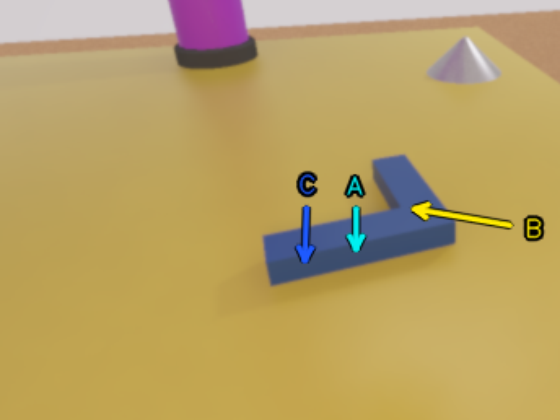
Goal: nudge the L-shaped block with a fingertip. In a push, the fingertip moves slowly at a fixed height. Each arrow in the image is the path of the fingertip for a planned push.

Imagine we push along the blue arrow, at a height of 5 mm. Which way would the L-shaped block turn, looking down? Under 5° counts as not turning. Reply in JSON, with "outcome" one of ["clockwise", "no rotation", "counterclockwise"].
{"outcome": "counterclockwise"}

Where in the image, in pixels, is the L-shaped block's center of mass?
[379, 217]

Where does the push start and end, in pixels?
From [306, 208] to [304, 260]
